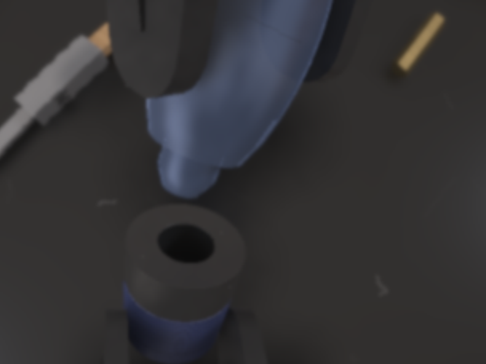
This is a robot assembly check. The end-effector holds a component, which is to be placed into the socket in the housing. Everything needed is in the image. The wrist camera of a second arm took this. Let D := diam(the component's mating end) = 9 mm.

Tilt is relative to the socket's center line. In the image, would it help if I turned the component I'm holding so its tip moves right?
Yes

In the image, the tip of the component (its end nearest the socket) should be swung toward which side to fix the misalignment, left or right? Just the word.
right

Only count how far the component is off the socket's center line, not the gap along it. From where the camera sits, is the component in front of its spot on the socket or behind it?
behind

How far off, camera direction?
0.9 mm too far from the camera.

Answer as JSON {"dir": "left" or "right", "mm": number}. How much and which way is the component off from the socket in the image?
{"dir": "left", "mm": 2.3}

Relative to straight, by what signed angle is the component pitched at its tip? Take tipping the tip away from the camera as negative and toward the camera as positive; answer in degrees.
+9°

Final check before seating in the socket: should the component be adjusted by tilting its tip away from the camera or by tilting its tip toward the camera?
It should be adjusted by tilting its tip 9° away from the camera.

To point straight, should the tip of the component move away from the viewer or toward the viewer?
away
